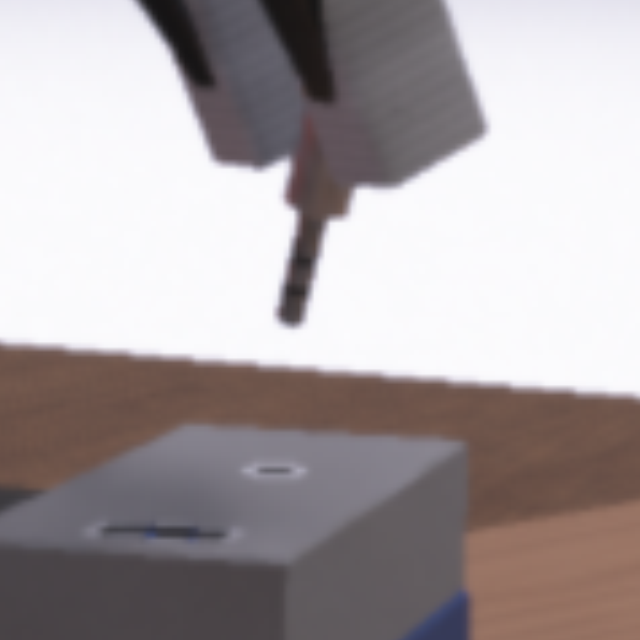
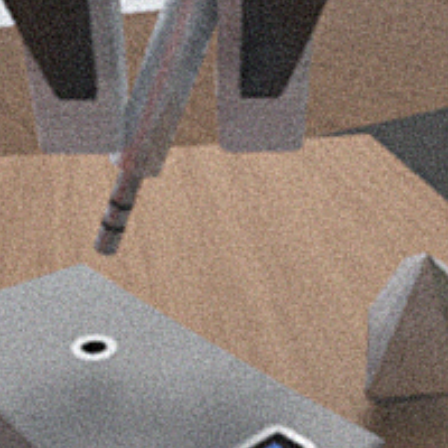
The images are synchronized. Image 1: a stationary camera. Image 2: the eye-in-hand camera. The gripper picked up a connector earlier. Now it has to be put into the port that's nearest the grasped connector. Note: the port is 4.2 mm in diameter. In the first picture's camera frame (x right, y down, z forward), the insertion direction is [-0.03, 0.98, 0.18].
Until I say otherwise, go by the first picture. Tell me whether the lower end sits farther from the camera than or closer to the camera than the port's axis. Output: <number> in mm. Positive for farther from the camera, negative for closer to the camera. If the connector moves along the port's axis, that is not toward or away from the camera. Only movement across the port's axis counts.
-2
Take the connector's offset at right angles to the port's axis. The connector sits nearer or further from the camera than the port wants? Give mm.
Nearer, 2 mm.
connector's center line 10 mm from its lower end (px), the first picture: (307, 240)
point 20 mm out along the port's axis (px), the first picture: (275, 287)
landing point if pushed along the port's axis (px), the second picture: (110, 347)
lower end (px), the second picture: (103, 251)
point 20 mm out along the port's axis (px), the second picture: (84, 228)
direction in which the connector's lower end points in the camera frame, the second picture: [-0.35, 0.92, 0.19]
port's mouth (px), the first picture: (274, 471)
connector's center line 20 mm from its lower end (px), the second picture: (148, 126)
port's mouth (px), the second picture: (93, 347)
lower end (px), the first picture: (288, 324)
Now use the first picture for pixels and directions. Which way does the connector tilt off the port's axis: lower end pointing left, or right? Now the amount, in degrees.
12° left
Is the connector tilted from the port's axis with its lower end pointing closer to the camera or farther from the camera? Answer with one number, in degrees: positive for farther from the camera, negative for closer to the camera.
17
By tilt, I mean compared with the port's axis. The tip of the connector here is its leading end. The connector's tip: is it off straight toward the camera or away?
Away, by 17°.
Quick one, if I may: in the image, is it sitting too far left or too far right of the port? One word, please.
right
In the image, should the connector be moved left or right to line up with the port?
Left
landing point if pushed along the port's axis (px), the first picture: (287, 474)
